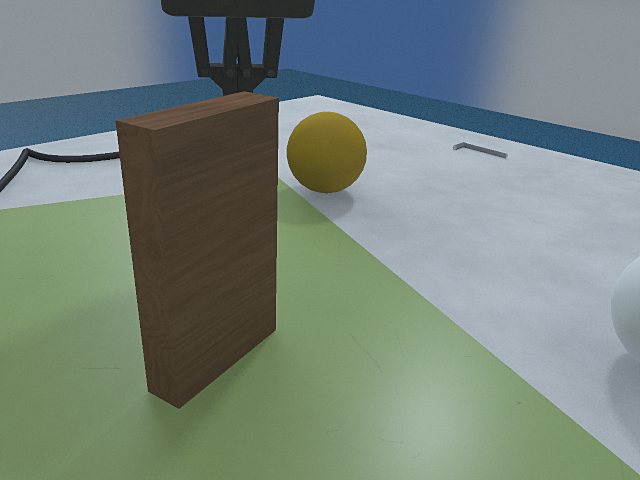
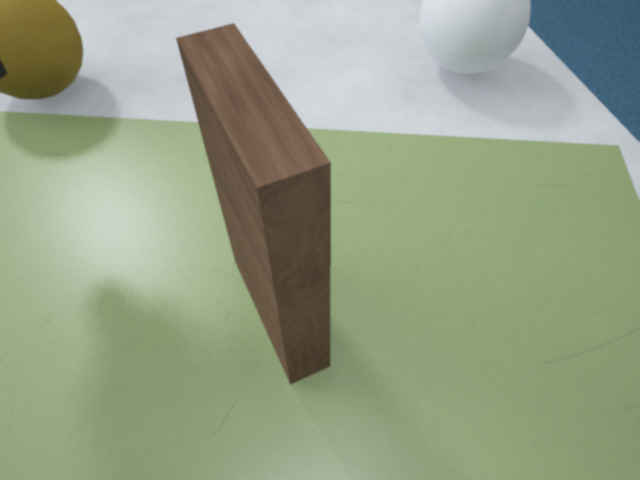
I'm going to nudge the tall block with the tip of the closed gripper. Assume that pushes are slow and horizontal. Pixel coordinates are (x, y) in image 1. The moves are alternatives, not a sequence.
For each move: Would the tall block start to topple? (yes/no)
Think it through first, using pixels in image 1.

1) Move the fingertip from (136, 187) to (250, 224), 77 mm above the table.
Center of mass: (212, 247)
The push is 77 mm up, and the edge of the base is 9 mm past the center of mass.
Tipping takes table friction over about 0.1, and most tables have more.
Answer: yes

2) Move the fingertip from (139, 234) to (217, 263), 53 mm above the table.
Center of mass: (212, 247)
The push is 53 mm up, and the edge of the base is 9 mm past the center of mass.
Tipping takes table friction over about 0.2, and most tables have more.
Answer: yes
